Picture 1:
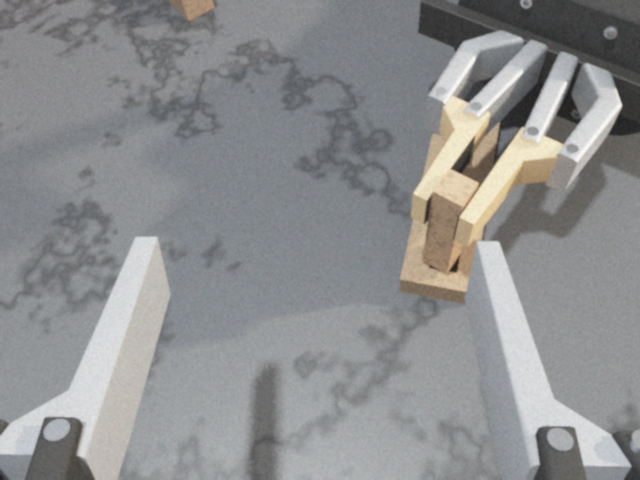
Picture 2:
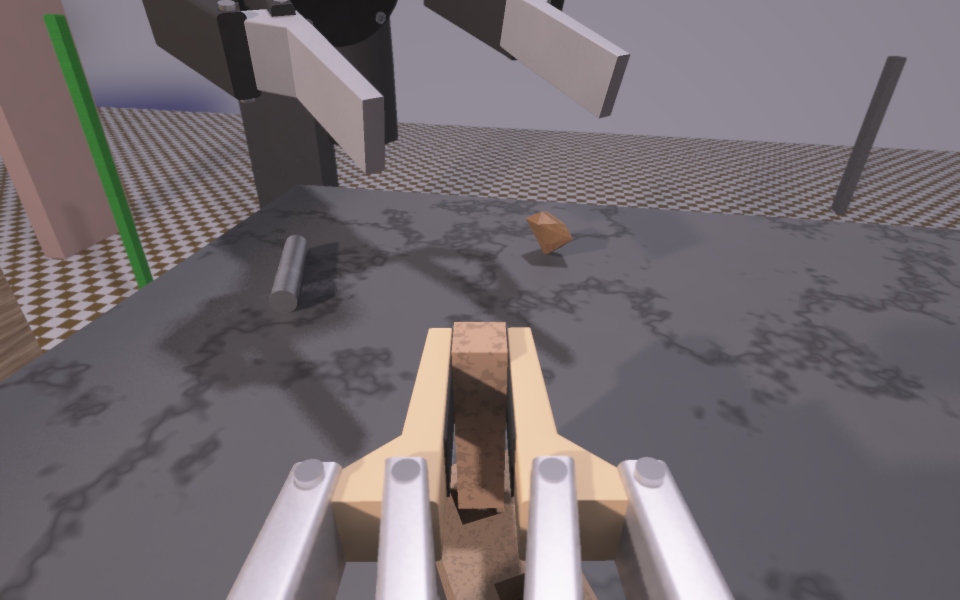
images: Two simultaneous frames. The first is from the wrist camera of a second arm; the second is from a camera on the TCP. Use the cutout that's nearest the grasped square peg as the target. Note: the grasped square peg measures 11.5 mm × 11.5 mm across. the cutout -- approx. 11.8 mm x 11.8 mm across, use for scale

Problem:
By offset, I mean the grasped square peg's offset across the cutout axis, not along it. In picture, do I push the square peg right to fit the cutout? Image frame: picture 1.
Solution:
Yes
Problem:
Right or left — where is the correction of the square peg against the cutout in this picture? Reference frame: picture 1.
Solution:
Right
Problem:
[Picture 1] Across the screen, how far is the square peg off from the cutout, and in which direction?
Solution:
1.6 mm to the left
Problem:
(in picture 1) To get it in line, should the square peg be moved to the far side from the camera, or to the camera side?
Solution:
To the far side from the camera, 0.9 mm.
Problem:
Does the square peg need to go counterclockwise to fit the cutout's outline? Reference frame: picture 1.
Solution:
Yes
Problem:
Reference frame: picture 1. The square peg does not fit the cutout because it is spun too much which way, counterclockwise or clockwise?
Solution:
clockwise
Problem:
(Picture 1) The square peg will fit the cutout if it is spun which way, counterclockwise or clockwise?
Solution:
counterclockwise
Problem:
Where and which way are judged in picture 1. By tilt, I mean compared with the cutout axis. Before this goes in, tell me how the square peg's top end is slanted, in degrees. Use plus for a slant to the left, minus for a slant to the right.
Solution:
-2°
